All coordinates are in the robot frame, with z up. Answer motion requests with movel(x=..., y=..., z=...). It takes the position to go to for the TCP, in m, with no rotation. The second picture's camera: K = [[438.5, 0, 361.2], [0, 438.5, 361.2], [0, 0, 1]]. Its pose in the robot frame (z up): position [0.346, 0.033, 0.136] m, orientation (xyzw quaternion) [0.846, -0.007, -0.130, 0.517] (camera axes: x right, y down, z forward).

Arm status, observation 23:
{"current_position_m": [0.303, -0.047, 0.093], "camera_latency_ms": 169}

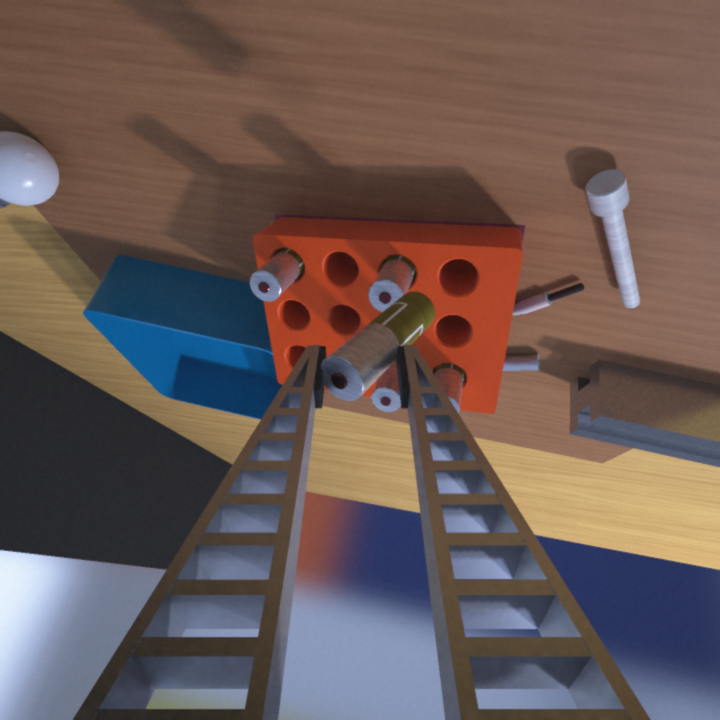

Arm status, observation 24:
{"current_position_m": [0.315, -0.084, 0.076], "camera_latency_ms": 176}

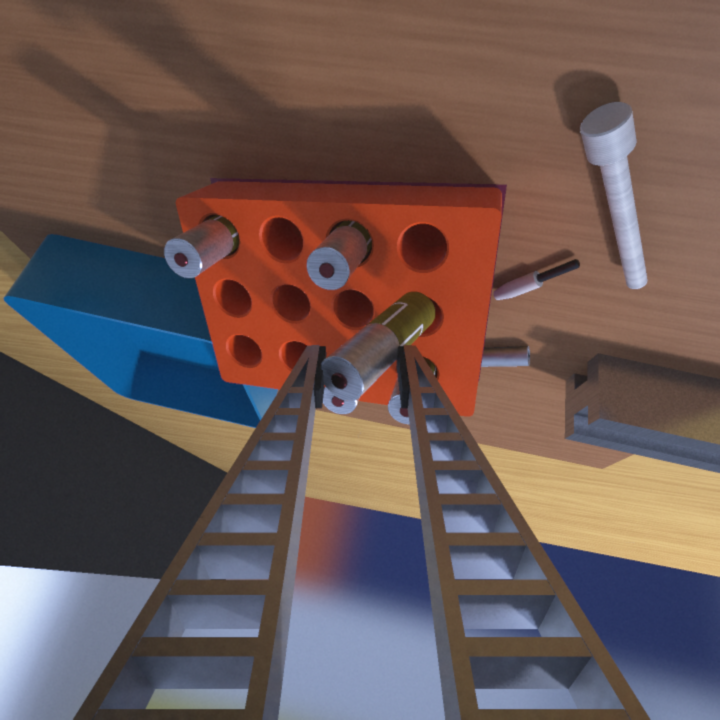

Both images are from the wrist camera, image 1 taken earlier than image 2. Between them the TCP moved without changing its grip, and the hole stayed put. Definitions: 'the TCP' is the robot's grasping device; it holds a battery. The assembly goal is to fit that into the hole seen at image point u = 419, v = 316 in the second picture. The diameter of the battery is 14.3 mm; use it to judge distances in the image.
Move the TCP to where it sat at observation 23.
movel(x=0.303, y=-0.047, z=0.093)
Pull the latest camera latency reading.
176 ms
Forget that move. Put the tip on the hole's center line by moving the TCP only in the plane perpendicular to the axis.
movel(x=0.315, y=-0.090, z=0.079)
